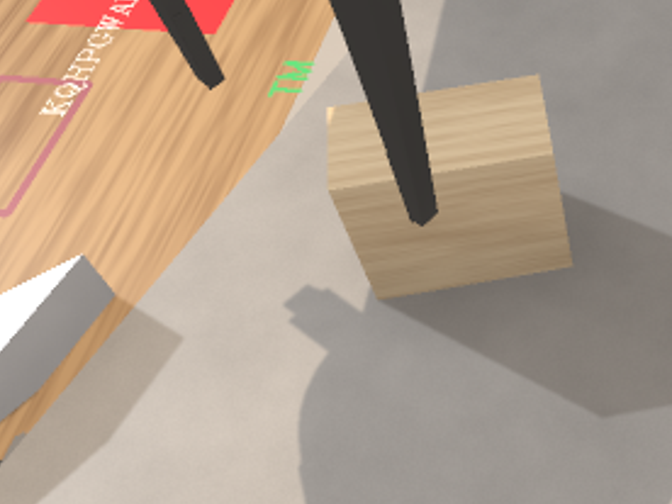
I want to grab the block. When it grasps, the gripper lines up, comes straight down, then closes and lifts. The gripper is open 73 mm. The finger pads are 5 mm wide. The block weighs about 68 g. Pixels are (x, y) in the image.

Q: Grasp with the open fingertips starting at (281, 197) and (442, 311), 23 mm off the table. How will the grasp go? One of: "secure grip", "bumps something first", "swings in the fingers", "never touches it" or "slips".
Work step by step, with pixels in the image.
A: Way in: clear.
The fingers overlap it by 30 mm from their tips.
They meet a corner or a slope.
That's too steep for friction to hold.
Answer: slips
